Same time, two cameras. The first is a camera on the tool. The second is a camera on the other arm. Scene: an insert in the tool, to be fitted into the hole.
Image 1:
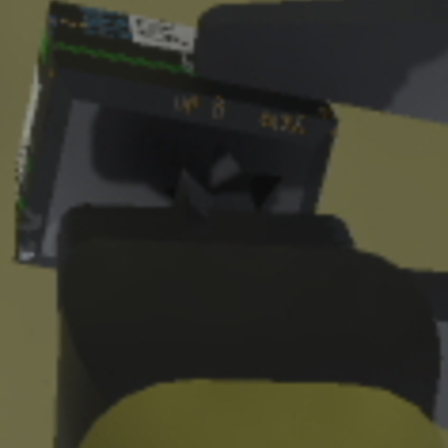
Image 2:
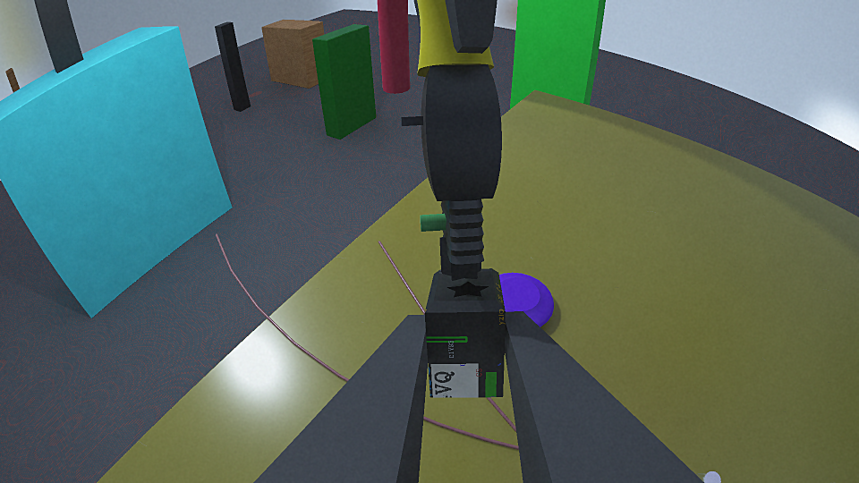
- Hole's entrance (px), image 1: (225, 202)
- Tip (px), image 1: (197, 223)
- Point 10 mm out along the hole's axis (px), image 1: (235, 238)
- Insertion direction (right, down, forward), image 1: [-0.08, -0.34, 0.94]
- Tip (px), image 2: (462, 274)
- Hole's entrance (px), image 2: (467, 289)
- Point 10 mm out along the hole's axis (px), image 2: (466, 255)
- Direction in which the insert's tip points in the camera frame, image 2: [0.05, 0.96, 0.27]
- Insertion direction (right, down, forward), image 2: [0.05, 0.96, 0.28]
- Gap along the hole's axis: 3.5 mm
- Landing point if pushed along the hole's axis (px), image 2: (462, 285)
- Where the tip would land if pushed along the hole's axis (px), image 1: (194, 211)

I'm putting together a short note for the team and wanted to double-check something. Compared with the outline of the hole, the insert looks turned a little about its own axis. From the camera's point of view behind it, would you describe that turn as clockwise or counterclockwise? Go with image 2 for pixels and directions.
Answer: Counterclockwise

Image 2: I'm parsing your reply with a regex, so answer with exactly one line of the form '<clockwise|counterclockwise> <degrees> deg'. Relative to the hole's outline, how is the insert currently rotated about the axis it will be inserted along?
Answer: counterclockwise 9 deg

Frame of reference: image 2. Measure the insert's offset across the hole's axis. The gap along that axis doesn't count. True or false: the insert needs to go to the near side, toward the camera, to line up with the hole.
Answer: True

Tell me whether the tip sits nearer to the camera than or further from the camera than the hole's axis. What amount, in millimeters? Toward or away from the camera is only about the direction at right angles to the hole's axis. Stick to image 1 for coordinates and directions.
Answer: 0.0 mm
